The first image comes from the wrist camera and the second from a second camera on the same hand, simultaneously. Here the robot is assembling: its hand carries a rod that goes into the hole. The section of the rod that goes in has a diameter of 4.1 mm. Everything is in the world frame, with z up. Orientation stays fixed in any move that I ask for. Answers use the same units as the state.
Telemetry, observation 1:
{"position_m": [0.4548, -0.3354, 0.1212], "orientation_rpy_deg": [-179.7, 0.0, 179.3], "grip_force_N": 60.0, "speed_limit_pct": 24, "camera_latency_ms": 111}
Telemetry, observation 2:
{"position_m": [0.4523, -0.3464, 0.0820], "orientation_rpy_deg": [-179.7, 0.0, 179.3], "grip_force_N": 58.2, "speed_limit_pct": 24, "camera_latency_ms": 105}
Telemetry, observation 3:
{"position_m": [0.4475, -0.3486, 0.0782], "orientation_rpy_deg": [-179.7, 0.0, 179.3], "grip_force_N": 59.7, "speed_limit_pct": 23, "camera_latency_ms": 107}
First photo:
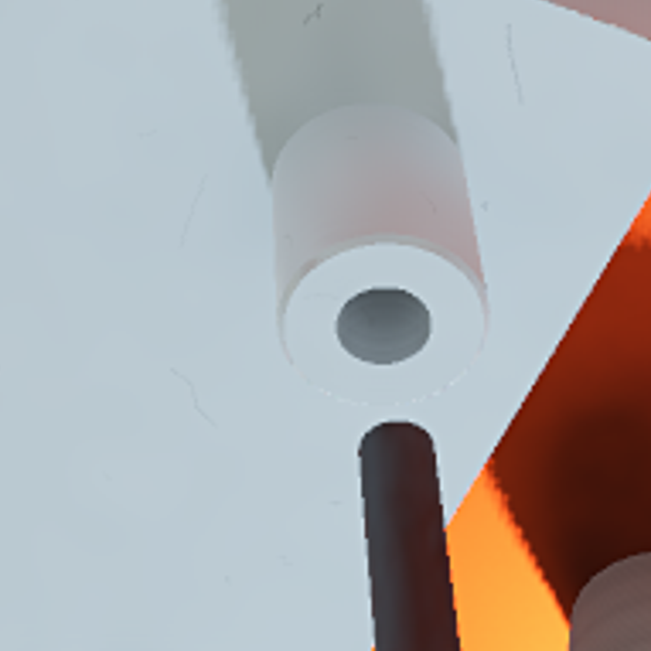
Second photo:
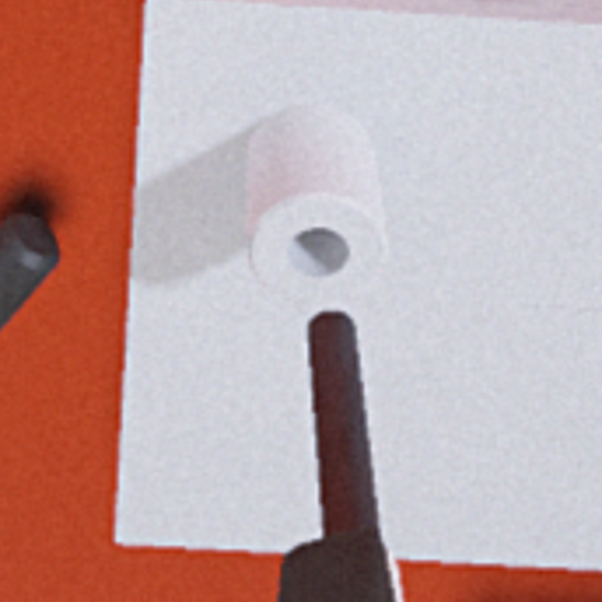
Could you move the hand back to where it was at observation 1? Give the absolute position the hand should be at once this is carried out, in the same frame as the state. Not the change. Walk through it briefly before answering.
Now at [0.4475, -0.3486, 0.0782]
Move by [0.0073, 0.0132, 0.0430]
x: 0.4475 + 0.0073 = 0.4548
y: -0.3486 + 0.0132 = -0.3354
z: 0.0782 + 0.0430 = 0.1212
Answer: [0.4548, -0.3354, 0.1212]
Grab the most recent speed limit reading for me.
23%
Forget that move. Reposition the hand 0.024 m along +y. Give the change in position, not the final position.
[0.0000, 0.0240, 0.0000]
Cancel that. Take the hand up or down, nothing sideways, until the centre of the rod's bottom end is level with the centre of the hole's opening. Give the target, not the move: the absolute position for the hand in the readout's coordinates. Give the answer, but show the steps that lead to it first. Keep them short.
Now at [0.4475, -0.3486, 0.0782]
Move by [0.0000, 0.0000, -0.0092]
x: 0.4475 + 0.0000 = 0.4475
y: -0.3486 + 0.0000 = -0.3486
z: 0.0782 - 0.0092 = 0.0690
Answer: [0.4475, -0.3486, 0.0690]
